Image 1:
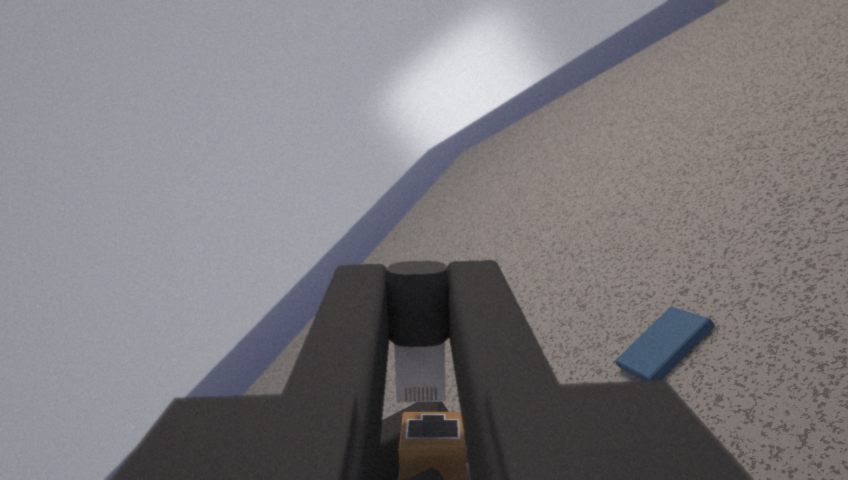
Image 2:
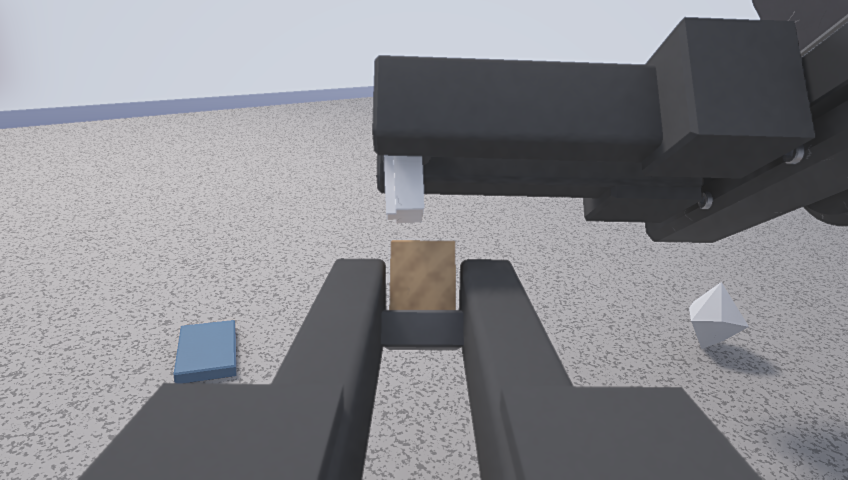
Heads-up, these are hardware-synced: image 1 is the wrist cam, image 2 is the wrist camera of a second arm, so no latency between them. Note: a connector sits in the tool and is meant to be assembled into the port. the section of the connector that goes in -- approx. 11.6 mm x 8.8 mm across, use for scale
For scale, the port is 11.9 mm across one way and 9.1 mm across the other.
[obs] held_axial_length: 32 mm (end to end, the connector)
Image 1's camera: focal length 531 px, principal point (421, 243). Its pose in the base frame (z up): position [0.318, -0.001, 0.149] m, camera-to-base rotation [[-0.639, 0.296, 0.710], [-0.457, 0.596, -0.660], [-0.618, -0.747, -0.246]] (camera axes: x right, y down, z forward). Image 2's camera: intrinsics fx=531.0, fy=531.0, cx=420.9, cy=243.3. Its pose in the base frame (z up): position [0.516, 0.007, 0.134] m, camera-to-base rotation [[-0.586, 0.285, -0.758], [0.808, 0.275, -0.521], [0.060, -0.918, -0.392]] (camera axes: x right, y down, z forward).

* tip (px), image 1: (420, 395)
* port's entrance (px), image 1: (432, 428)
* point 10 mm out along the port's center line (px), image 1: (431, 391)
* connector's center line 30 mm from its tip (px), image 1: (417, 275)
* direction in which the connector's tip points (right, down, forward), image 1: [0.03, 0.98, 0.22]
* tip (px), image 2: (409, 216)
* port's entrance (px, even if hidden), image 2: (423, 247)
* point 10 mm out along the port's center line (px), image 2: (423, 207)
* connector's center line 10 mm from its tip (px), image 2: (407, 177)
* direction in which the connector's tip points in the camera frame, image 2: [0.05, 0.97, -0.23]
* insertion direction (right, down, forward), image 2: [-0.01, 0.97, -0.23]
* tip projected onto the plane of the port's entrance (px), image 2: (409, 244)
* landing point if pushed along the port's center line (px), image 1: (421, 420)

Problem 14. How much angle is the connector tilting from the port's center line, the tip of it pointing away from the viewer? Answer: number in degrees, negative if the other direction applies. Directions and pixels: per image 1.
-3.2

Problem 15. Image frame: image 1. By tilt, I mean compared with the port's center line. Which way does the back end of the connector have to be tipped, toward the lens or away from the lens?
Toward the lens

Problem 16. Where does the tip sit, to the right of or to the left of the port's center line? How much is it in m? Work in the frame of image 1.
left, 0.003 m

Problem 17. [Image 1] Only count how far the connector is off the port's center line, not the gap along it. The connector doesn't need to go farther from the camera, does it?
No, it doesn't.

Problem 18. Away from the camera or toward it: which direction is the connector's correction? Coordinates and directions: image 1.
Toward the camera.

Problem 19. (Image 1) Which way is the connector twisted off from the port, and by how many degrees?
Counterclockwise, 2.9°

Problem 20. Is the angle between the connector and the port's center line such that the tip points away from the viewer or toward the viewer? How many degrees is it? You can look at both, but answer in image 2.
toward, 0.1°

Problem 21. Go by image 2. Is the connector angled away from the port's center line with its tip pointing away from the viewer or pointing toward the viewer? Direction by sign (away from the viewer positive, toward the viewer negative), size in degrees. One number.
-0.1

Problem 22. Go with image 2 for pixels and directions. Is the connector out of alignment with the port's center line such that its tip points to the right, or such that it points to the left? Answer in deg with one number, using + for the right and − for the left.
3.2
